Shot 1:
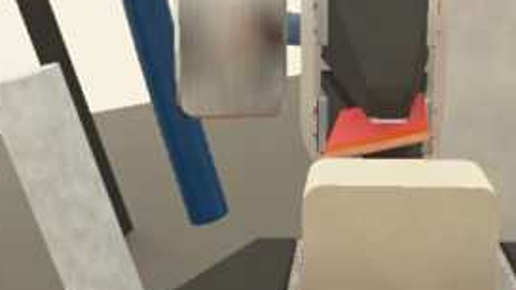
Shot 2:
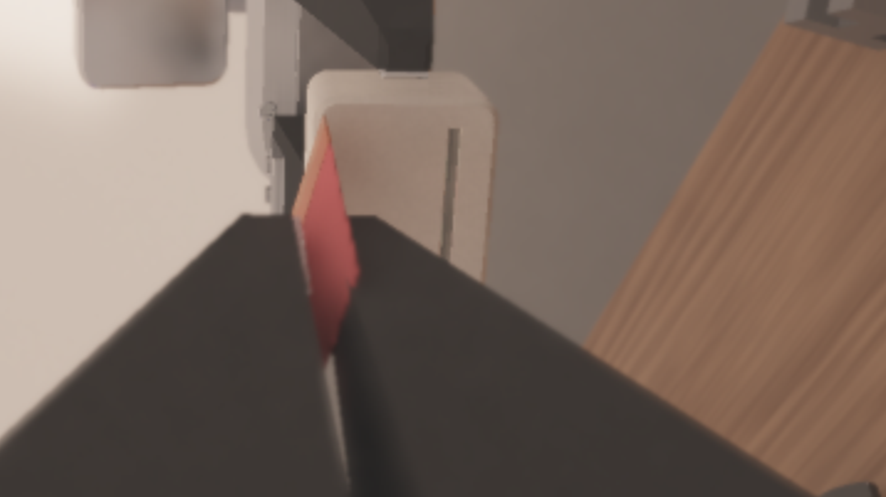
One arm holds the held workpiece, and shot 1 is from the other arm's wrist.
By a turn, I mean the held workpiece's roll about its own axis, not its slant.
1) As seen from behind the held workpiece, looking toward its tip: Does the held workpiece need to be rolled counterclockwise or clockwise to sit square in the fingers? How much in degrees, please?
14° counterclockwise
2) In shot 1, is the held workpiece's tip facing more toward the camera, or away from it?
toward
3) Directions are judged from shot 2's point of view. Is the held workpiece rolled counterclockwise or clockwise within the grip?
clockwise
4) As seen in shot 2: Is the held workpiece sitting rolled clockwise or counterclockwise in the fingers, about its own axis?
clockwise
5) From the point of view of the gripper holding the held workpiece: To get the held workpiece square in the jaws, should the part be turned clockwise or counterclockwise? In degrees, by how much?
14° counterclockwise
